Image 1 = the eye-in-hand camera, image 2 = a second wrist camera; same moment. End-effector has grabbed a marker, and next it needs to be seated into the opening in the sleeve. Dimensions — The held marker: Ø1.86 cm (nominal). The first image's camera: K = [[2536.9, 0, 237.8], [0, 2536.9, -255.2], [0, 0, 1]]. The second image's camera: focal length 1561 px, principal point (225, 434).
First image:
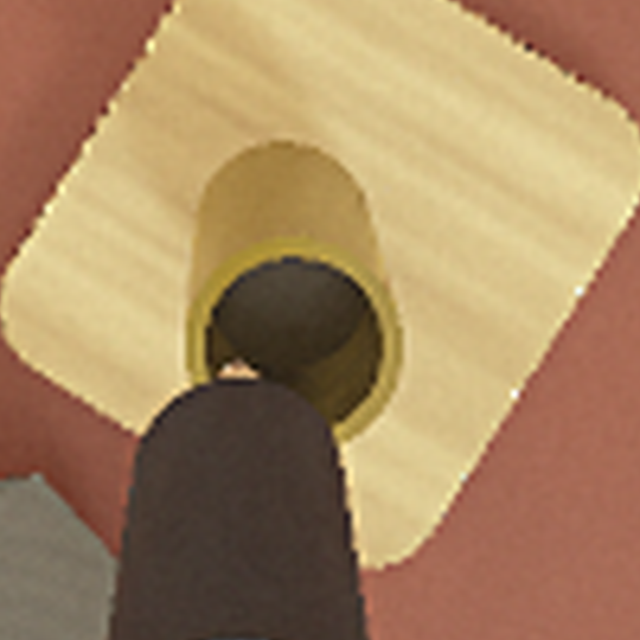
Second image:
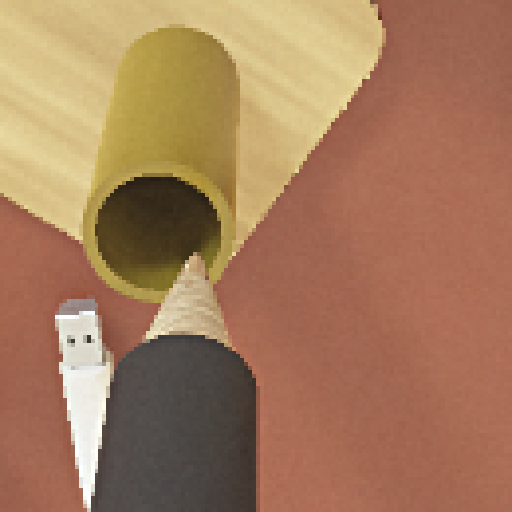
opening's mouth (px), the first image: (293, 346)
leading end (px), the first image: (238, 371)
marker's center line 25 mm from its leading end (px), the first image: (238, 437)
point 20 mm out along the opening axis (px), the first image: (298, 394)
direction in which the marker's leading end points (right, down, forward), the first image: [0.00, 0.00, 1.00]
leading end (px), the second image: (195, 260)
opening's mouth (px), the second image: (158, 233)
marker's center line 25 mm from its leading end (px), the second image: (188, 341)
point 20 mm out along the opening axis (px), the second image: (150, 293)
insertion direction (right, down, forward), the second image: [0.02, -0.53, 0.85]
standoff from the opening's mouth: 9.4 mm
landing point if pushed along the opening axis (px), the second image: (197, 233)
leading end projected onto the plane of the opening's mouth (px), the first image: (238, 349)
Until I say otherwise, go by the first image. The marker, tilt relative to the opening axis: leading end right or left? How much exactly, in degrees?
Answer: 0°
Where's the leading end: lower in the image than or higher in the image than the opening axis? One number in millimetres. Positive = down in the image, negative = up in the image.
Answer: 0.3
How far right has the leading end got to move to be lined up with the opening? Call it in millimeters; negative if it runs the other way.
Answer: 5.9
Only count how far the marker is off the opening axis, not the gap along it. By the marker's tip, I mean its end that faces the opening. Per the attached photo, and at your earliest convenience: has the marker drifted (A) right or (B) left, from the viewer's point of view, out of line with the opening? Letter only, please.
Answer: B
